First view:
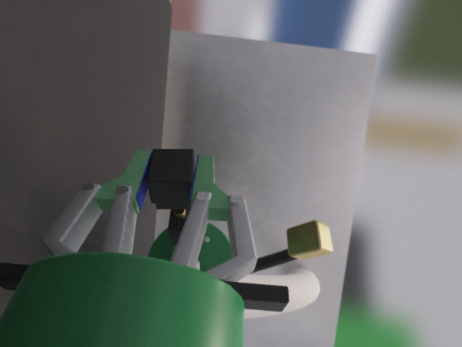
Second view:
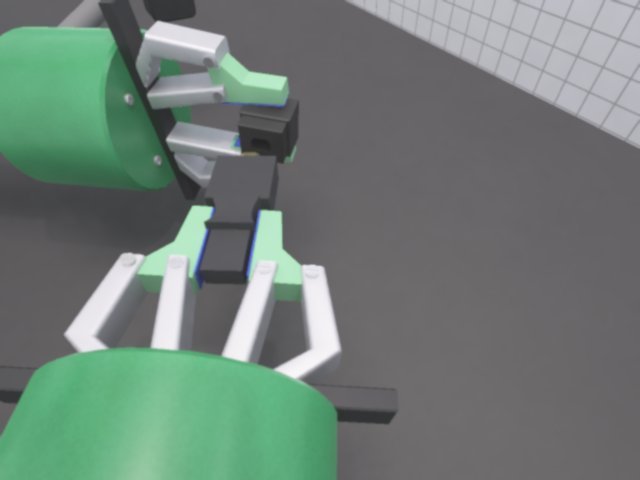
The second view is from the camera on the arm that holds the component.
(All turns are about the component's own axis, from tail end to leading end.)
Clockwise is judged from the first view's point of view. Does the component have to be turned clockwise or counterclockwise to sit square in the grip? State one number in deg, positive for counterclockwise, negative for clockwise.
4
